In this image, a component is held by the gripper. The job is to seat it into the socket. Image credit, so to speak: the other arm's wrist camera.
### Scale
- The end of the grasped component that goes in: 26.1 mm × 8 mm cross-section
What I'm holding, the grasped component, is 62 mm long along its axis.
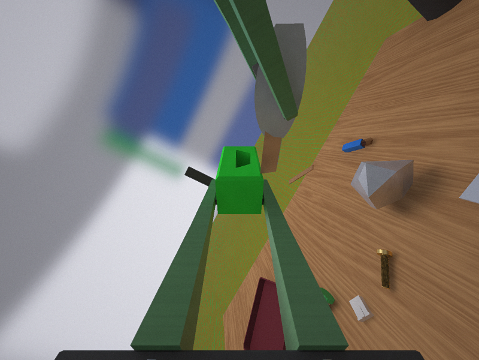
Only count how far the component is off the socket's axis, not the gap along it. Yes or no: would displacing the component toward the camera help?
No
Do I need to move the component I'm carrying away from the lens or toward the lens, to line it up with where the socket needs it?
I need to move it away from the lens.
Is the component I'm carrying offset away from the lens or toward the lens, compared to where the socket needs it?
It's offset toward the lens.
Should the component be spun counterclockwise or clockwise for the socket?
Counterclockwise
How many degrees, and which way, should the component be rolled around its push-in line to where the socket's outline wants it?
16.2° counterclockwise.
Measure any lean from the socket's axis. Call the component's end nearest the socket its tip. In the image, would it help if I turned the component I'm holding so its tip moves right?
Yes
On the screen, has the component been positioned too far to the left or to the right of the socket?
It has been positioned too far to the right.
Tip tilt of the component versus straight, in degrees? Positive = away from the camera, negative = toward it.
+3.5°
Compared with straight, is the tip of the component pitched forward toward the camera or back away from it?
The tip is pitched back away from the camera.
